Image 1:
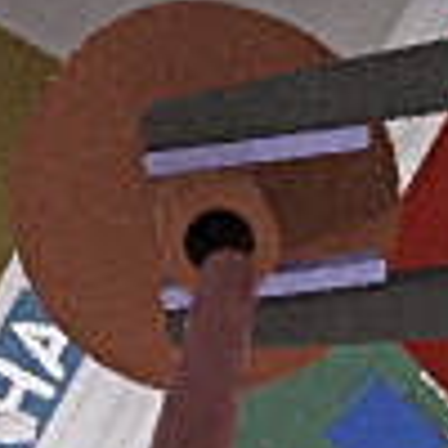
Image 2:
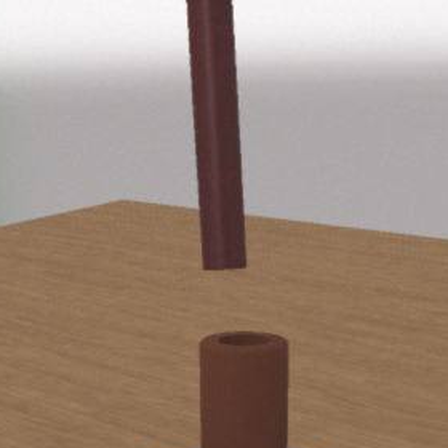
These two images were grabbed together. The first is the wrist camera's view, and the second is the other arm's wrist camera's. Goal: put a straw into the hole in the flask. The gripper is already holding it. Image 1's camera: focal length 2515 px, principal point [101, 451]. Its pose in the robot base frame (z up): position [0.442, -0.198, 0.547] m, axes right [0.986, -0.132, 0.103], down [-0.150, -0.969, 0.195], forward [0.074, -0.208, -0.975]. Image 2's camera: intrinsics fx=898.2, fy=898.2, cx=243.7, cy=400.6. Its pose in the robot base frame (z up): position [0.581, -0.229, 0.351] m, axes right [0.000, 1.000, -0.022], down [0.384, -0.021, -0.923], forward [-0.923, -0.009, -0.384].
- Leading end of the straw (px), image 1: [229, 279]
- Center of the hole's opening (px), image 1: [219, 243]
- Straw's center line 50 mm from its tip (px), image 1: [199, 411]
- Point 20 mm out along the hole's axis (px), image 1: [228, 268]
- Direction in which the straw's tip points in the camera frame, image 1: [0.09, -0.25, 0.96]
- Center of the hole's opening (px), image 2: [244, 339]
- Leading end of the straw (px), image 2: [225, 268]
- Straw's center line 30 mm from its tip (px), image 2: [209, 9]
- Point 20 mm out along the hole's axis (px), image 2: [244, 176]
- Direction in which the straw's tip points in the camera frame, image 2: [0.05, 0.98, 0.19]
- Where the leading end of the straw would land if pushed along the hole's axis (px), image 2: [225, 340]
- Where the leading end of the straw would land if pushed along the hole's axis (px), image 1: [225, 267]

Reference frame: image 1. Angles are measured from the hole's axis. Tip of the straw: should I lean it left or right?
Left.

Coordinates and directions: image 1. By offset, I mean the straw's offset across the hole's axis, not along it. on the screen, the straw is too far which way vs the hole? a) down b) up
a

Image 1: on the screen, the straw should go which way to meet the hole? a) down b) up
b

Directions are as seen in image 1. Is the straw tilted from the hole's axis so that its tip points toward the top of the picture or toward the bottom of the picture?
Up

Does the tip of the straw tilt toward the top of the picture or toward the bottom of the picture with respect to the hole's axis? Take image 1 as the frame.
Up
